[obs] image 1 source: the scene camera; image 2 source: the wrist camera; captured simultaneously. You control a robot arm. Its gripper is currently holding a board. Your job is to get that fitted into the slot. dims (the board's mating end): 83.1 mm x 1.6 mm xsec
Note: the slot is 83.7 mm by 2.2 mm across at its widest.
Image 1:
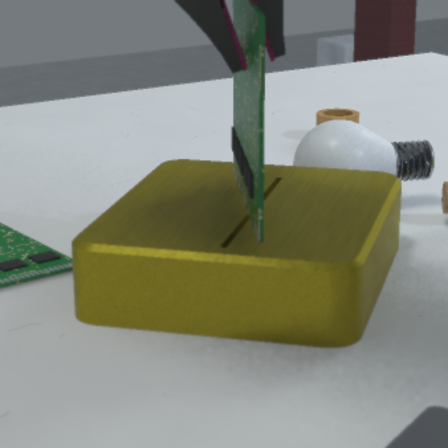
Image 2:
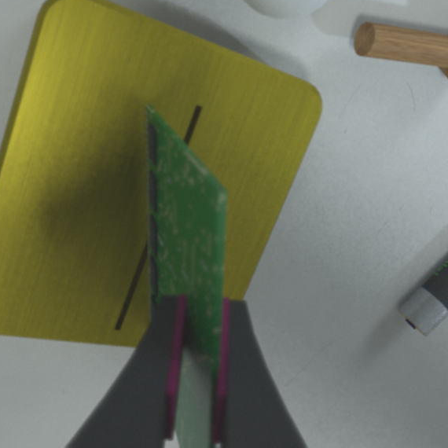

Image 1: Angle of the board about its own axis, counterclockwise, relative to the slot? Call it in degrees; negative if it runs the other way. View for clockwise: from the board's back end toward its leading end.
20

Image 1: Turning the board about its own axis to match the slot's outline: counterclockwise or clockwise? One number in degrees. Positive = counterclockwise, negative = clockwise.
-20

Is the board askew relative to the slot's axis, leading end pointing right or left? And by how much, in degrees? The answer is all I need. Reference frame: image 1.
0°

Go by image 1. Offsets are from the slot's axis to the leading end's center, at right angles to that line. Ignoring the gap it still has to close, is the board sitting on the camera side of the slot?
Yes

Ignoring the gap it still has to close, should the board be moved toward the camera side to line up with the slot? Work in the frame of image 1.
No

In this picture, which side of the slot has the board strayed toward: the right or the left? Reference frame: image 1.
It has strayed toward the left.

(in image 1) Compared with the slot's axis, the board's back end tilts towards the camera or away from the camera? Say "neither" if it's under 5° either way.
neither
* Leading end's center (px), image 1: (247, 204)
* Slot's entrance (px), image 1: (253, 209)
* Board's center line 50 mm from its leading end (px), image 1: (247, 57)
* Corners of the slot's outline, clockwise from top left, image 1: (276, 178), (281, 178), (227, 246), (220, 245)
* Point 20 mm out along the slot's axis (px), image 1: (254, 152)
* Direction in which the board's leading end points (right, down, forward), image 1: [0.01, 0.93, 0.38]
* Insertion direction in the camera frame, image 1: [0.01, 0.93, 0.38]
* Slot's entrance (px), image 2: (156, 224)
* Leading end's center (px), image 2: (149, 230)
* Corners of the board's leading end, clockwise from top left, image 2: (145, 111), (150, 110), (153, 330), (149, 331)
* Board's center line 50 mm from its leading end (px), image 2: (188, 328)
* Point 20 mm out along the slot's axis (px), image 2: (169, 253)
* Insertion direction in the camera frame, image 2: [-0.32, -0.32, 0.89]
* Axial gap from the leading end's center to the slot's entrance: 2.2 mm
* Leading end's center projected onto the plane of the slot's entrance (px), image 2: (148, 227)
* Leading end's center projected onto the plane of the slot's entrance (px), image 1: (247, 210)
